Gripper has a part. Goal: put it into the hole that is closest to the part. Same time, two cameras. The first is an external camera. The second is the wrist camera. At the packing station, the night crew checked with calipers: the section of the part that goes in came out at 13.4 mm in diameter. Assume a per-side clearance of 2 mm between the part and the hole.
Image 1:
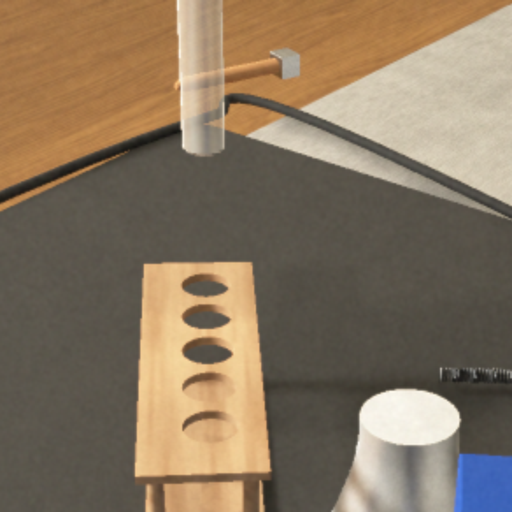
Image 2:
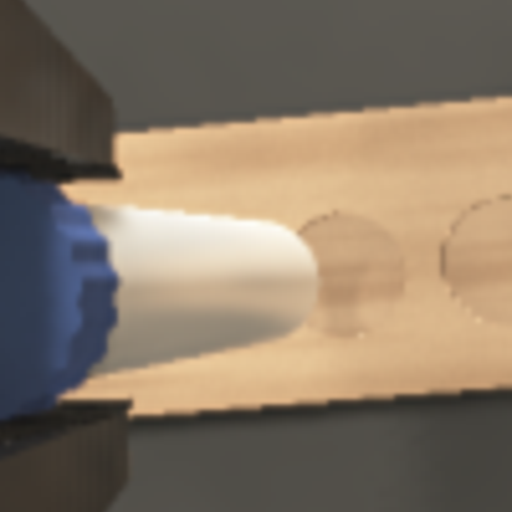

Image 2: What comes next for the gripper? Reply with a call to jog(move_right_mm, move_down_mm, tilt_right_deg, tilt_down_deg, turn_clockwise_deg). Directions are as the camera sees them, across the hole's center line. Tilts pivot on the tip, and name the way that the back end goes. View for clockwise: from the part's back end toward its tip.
jog(0.1, -0.4, 0, 0, 0)
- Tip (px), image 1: (203, 148)
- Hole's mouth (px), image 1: (207, 316)
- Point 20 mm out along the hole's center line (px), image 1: (205, 264)
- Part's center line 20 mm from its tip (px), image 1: (202, 88)
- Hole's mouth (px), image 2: (343, 275)
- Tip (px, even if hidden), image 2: (260, 283)
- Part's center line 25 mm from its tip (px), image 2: (213, 285)
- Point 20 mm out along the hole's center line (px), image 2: (320, 276)
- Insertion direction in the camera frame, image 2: [0.14, 0.00, 0.99]
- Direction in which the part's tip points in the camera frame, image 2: [0.13, 0.00, 0.99]
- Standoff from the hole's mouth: 61.5 mm
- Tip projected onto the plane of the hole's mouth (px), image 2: (342, 278)
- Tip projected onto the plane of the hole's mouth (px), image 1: (208, 316)
